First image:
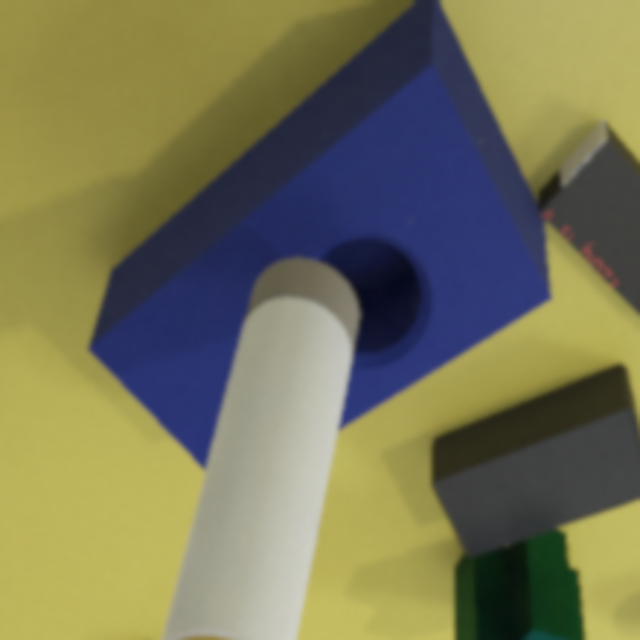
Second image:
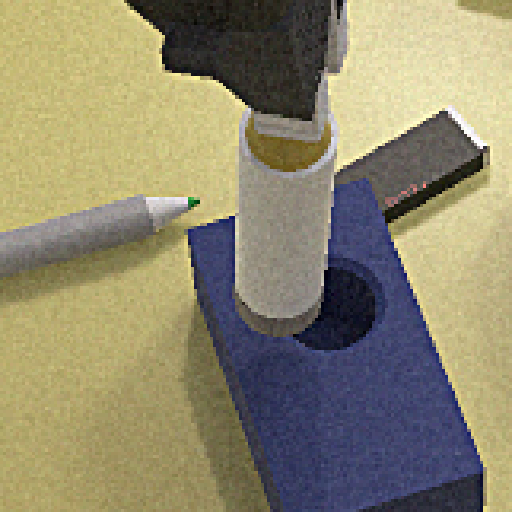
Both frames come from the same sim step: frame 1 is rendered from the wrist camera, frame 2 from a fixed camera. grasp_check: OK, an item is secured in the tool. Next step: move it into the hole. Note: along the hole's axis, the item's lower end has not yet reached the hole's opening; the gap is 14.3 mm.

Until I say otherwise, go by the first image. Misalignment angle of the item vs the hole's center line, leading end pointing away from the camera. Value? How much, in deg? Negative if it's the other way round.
-7
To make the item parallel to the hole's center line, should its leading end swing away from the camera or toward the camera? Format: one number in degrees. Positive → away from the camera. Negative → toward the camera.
7
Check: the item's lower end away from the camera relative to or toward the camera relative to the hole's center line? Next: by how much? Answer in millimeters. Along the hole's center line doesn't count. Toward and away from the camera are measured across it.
toward, 6.8 mm
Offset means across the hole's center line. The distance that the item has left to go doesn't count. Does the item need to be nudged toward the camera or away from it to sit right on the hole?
Away from it
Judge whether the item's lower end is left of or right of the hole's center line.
left
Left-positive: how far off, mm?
10.5 mm
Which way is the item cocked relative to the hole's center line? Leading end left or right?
right
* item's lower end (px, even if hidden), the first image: (305, 307)
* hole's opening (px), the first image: (363, 305)
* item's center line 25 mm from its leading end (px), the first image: (281, 412)
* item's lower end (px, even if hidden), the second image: (278, 298)
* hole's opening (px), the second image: (328, 304)
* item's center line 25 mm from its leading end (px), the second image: (281, 248)
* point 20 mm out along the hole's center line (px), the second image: (325, 256)
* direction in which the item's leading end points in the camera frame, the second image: [-0.09, 0.43, 0.90]
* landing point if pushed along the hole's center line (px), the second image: (281, 331)
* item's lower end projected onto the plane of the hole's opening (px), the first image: (311, 261)
